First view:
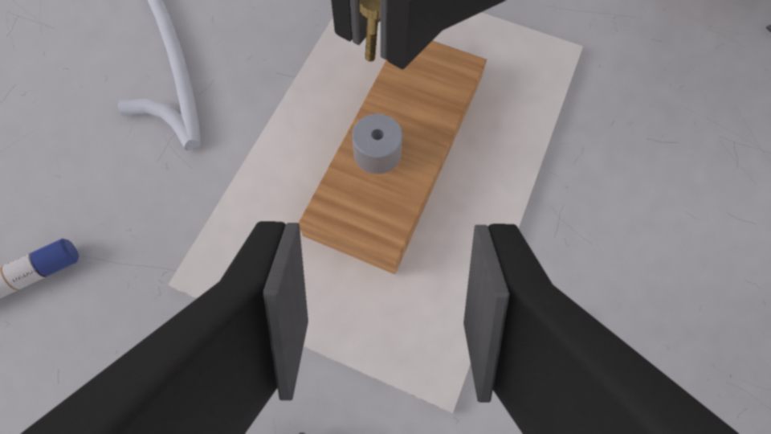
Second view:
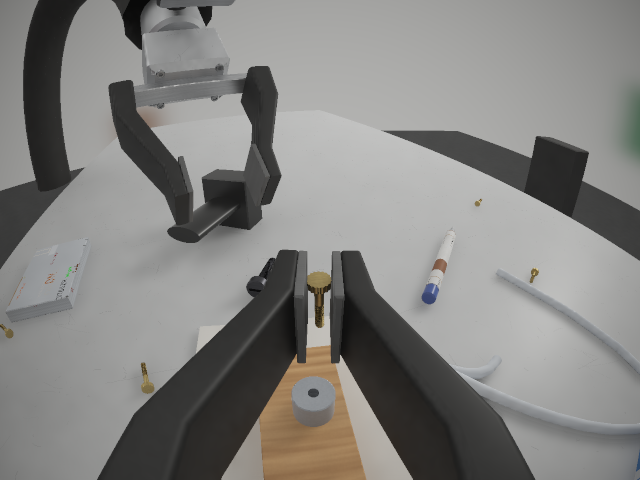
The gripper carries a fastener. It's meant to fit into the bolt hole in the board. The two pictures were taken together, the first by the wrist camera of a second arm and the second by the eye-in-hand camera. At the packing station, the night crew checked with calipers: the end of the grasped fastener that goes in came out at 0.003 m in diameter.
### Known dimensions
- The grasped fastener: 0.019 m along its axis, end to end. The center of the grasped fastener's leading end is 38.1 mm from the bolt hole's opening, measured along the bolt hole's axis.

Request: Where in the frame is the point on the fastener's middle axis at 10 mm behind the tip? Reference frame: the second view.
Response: (319, 302)
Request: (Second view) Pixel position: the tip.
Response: (319, 324)
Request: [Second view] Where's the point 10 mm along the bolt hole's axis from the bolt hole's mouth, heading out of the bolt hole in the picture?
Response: (313, 378)
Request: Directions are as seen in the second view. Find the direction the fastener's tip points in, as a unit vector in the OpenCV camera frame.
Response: [0.01, 0.81, 0.59]
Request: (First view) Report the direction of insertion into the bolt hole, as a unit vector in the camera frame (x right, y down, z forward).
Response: [-0.02, 0.38, 0.92]
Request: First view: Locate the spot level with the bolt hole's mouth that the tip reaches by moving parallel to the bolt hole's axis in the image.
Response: (371, 132)
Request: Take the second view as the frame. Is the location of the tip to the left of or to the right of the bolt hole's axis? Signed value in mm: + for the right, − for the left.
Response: 2
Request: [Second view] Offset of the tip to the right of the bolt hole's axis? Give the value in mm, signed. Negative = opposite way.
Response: 2
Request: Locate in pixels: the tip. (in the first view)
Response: (370, 58)
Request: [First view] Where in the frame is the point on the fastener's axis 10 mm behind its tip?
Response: (372, 30)
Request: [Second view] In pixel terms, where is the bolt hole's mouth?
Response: (313, 392)
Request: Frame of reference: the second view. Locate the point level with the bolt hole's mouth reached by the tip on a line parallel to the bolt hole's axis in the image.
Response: (318, 392)
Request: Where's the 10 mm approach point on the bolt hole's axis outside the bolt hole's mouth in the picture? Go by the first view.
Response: (377, 118)
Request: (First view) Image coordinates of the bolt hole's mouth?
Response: (377, 134)
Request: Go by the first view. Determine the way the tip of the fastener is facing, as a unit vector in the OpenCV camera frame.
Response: [-0.09, 0.44, 0.89]
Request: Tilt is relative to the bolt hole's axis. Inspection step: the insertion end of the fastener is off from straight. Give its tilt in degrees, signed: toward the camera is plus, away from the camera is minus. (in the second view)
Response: -5°
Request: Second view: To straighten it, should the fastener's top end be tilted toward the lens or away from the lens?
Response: Away from the lens, 5 degrees.
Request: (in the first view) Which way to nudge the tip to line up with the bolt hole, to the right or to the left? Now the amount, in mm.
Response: right, 2 mm
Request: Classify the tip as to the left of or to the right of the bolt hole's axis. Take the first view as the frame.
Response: left
